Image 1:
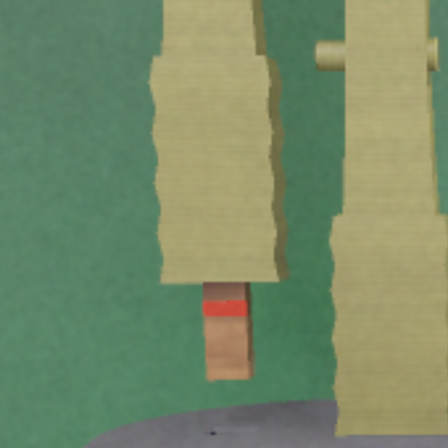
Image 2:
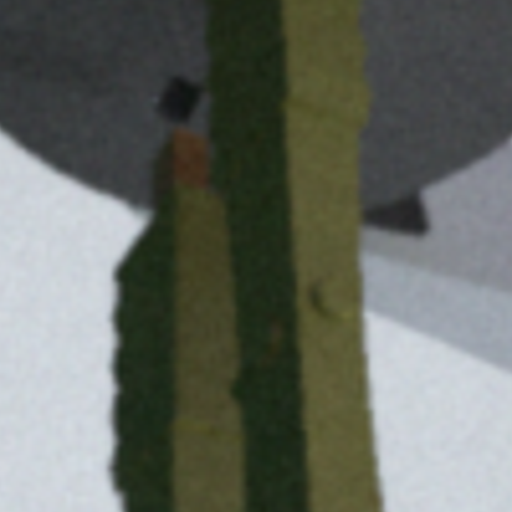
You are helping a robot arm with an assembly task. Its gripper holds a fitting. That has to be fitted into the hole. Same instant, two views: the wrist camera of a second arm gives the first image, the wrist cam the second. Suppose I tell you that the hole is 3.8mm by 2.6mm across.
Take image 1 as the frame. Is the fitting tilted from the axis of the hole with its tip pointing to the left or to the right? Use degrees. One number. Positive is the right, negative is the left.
1
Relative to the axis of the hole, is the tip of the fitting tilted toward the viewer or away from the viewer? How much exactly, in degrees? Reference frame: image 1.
0°
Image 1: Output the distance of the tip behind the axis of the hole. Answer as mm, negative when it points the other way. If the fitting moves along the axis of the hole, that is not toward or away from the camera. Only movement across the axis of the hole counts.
0
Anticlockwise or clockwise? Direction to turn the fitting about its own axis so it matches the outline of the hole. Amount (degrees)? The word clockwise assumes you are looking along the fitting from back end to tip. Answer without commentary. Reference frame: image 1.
0°
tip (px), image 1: (231, 378)
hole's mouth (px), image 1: (232, 431)
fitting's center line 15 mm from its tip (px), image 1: (222, 201)
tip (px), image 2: (178, 147)
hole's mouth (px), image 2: (177, 100)
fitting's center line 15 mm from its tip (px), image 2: (180, 317)
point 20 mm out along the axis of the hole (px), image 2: (181, 321)
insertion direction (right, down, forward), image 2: [0.02, -0.85, 0.52]
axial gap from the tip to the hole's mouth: 5 mm
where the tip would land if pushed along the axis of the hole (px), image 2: (177, 100)
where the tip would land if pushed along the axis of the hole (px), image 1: (233, 431)
